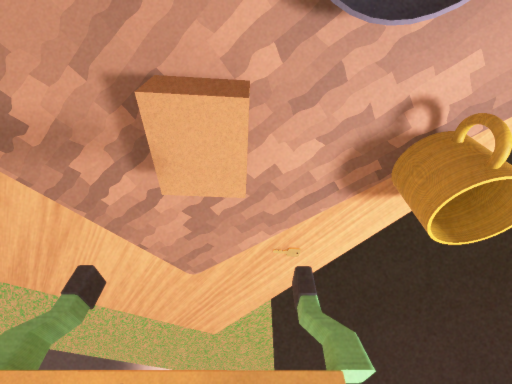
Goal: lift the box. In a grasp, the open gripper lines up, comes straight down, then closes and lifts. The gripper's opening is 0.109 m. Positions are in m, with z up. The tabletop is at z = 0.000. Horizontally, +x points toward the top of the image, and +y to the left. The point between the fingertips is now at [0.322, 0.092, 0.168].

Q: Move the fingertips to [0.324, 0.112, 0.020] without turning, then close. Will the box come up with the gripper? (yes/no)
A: yes
